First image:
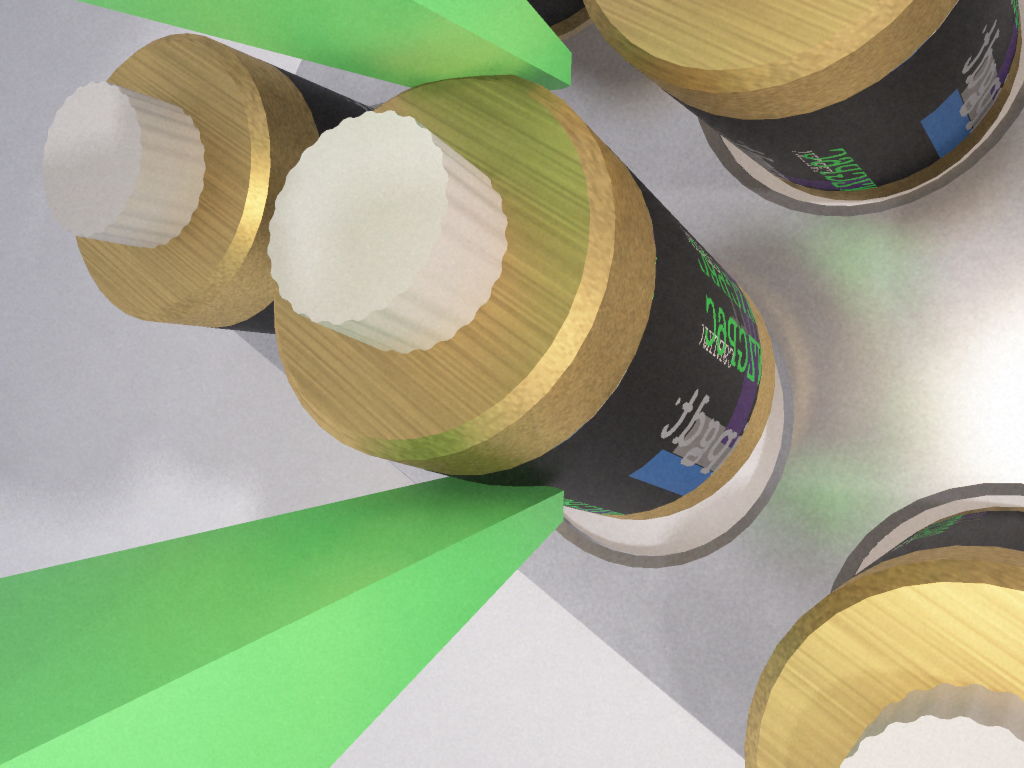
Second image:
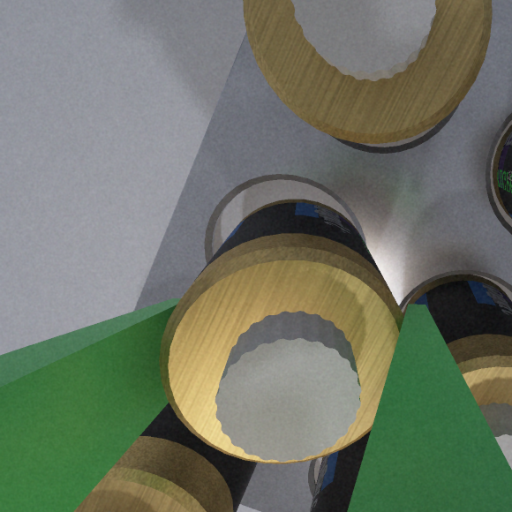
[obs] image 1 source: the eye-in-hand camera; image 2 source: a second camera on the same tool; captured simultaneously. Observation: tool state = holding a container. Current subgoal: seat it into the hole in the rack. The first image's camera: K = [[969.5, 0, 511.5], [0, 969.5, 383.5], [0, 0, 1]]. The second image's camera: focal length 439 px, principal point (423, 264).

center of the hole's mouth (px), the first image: (638, 412)
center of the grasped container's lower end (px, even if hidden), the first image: (642, 385)
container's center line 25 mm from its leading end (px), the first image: (582, 349)
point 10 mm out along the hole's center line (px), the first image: (615, 412)
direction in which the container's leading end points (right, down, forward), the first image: [0.49, 0.22, 0.84]
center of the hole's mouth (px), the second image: (287, 255)
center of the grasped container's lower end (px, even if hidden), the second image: (298, 267)
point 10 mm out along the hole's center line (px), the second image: (279, 263)
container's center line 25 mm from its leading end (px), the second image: (297, 292)
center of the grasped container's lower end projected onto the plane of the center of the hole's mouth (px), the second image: (302, 263)
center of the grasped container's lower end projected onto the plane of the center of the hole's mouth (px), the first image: (654, 386)
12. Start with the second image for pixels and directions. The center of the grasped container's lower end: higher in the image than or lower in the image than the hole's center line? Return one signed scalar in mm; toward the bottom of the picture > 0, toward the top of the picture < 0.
+2.9
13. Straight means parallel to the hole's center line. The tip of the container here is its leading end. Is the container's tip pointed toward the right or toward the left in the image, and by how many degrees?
Toward the left, 11°
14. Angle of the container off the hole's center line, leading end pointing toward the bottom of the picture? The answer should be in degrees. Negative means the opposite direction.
0
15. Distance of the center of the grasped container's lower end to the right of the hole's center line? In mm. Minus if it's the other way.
+5.0
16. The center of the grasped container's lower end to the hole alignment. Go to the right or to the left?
left
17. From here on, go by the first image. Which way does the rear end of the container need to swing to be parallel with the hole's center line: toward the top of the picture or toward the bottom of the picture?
down
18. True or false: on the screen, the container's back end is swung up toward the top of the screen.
True
